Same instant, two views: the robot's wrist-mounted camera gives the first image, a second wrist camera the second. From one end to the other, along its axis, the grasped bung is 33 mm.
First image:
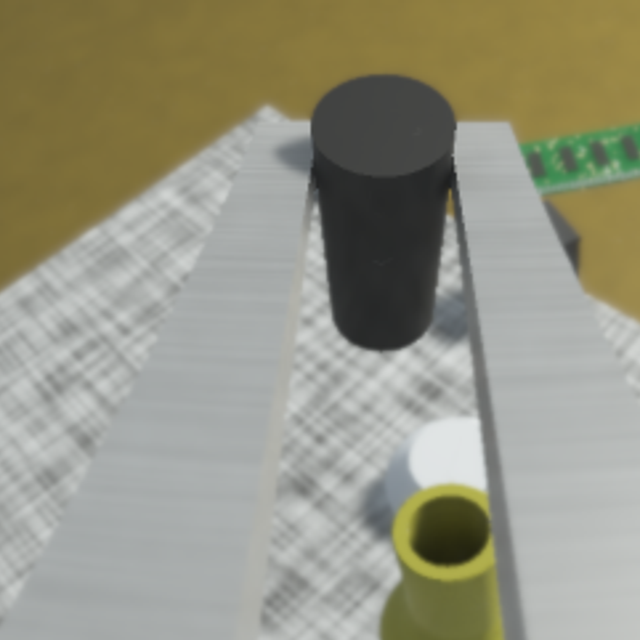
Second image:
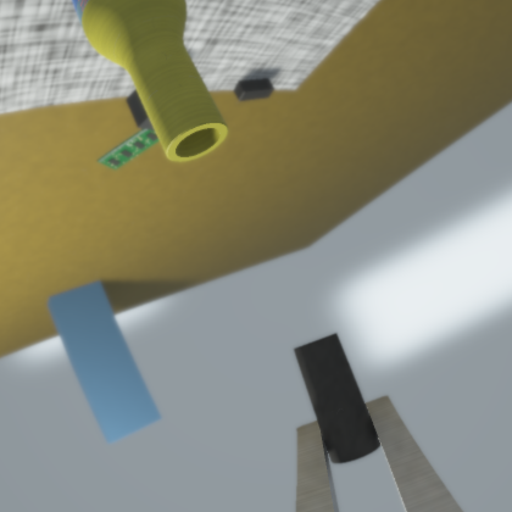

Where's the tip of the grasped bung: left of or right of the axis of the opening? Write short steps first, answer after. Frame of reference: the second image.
Tip at [314, 340], opening at [198, 143]
Gap along the axis ≈ 65.5 mm
Pushed straight in, it lands at [212, 138]
Its miss has a component of 15.0 px right
Scale that way ≈ 3.42 px/mm
Offset = 15.0 / 3.42 = 4.4 mm
Answer: right
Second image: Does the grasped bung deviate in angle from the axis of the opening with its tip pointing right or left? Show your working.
Tip at [314, 340]
30 mm back along its center line: [352, 443]
If it were straight, that would be at [363, 437]
The difference has a component of 12.3 px left
At about 3.67 px/mm, that's 12.3 / 3.67 = 3.4 mm
Its tail end leans asin(3.4 / 30) = 7° that way, so its tip points right
Answer: right
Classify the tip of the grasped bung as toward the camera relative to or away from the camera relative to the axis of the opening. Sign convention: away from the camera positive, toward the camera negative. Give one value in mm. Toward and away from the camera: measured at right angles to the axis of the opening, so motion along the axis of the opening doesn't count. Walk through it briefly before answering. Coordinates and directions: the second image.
The second image: tip at [314, 340], opening at [198, 143]
The first image: tip at [382, 309], opening at [448, 530]
Let g be the gap along the axis, d the offset away from the second image's camera, and s the offset to the right in the second image
s ≈ 4.4 mm
In the second image it looks 59.1 mm out along the axis: 0.89 g + 0.45 d - 0.01 s = 59.1
In the first image it looks 28.2 mm out along the axis: 0.4 g + 0.9 d + 0.14 s = 28.2
Solving: g = 65.7 mm, d = 1.4 mm
Answer: 1.4
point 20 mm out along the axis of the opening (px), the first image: [441, 481]
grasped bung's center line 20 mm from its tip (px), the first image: [383, 206]
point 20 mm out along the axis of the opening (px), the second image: [226, 200]
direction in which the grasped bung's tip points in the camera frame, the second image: [-0.34, -0.93, 0.12]
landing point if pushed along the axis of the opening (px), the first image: [423, 523]
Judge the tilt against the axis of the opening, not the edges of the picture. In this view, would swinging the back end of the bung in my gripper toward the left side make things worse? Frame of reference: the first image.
No
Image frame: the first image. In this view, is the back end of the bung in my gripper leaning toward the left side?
No
